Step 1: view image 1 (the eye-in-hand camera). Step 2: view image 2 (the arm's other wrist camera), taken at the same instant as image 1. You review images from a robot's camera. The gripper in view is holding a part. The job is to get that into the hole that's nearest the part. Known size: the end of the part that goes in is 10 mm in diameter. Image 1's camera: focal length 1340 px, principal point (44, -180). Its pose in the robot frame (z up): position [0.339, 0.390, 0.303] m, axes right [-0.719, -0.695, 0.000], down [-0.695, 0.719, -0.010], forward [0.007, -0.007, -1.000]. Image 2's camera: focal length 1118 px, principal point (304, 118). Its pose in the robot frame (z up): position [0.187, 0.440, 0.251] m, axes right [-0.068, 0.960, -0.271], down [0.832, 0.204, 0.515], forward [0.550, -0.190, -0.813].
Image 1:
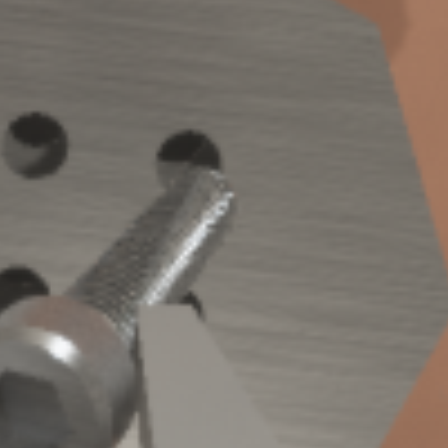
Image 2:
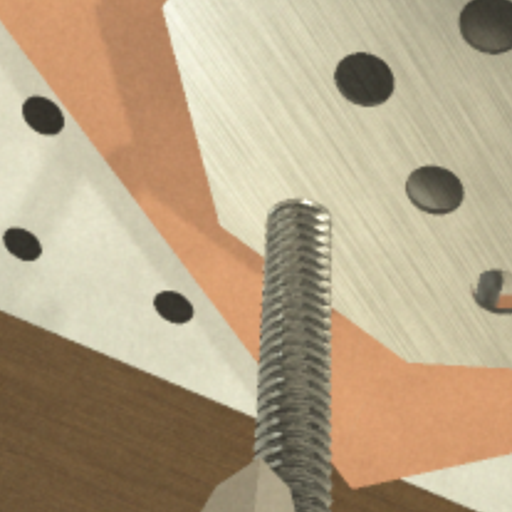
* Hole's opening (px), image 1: (188, 164)
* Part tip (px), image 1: (203, 203)
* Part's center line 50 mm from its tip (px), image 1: (82, 349)
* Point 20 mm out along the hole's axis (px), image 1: (203, 198)
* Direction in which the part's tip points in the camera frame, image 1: [0.35, -0.02, 0.94]
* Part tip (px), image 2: (299, 217)
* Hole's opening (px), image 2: (364, 80)
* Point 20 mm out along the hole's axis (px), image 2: (335, 142)
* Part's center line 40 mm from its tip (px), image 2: (292, 475)
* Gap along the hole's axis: 35 mm
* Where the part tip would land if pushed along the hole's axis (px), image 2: (355, 96)
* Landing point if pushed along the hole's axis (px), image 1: (177, 142)
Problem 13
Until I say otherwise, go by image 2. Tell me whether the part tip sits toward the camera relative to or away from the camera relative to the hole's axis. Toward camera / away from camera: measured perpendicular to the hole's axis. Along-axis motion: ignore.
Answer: Away
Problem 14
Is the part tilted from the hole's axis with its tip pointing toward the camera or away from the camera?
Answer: Toward
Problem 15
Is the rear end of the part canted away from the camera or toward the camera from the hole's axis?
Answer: Away
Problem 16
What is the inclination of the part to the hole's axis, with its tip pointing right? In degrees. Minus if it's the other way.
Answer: -18
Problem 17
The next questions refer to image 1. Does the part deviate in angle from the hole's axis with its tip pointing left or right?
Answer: Right
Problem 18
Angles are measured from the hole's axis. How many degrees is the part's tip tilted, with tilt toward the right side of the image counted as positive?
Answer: 20°
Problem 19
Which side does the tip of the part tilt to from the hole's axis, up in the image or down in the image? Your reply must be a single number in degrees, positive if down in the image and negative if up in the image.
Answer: -2
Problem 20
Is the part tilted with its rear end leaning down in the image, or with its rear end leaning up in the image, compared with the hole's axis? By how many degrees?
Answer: Down, 2°
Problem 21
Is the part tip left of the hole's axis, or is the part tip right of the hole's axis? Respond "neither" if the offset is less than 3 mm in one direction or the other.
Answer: neither
